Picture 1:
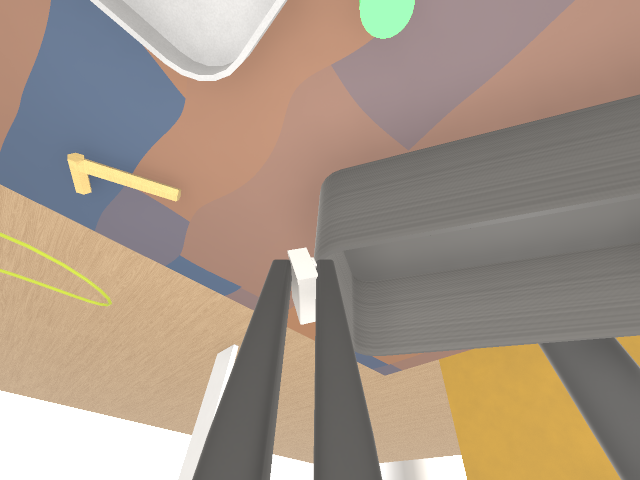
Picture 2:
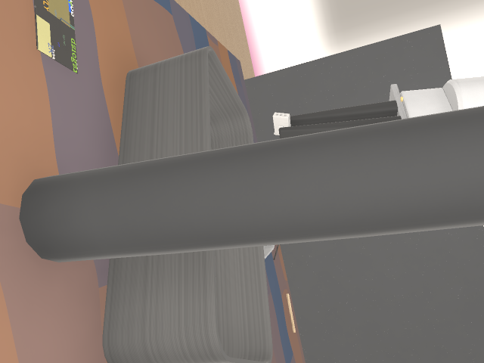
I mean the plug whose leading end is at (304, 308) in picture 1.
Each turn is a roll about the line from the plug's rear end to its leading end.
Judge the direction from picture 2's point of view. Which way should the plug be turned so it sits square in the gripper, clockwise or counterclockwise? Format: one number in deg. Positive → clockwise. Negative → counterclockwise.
-16
